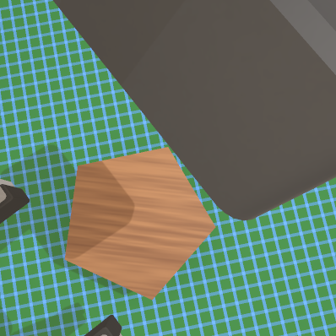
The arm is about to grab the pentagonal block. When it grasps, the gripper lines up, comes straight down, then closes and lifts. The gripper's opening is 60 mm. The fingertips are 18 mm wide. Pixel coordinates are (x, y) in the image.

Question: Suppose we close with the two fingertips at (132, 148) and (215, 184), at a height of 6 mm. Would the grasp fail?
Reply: Yes.
